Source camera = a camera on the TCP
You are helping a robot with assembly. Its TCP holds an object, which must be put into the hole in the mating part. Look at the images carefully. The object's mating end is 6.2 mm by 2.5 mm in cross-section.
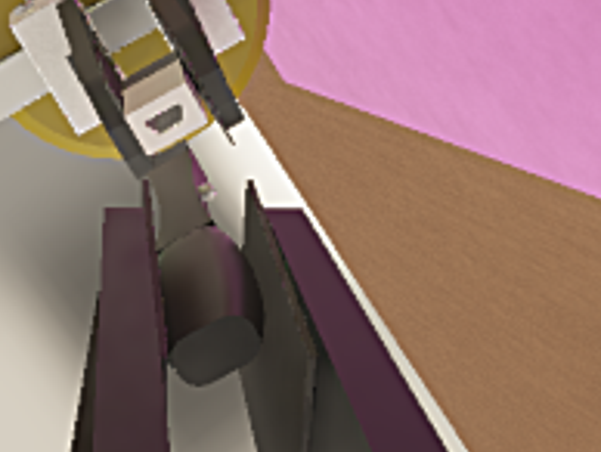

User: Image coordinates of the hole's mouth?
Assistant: (166, 119)
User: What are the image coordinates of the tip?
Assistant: (172, 154)
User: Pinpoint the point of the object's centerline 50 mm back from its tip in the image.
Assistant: (192, 245)
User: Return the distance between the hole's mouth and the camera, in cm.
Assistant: 19.1 cm
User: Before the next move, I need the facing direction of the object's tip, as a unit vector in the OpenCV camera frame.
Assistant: [0.00, -0.27, 0.96]
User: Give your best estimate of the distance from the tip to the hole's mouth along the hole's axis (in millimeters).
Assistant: 18.5 mm
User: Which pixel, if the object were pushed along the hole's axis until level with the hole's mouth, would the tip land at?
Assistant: (164, 119)
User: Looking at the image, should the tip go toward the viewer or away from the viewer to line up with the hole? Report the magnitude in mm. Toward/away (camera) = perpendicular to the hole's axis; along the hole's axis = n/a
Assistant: Away, 0.2 mm
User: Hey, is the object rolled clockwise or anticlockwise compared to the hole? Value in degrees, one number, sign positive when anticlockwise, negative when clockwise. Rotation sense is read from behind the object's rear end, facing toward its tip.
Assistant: 0
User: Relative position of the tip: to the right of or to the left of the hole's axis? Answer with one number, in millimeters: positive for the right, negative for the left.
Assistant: -0.3
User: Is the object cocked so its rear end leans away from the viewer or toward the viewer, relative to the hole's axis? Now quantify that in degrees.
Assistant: Toward, 7°
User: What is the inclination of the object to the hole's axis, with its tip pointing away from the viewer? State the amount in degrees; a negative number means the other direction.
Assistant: 7
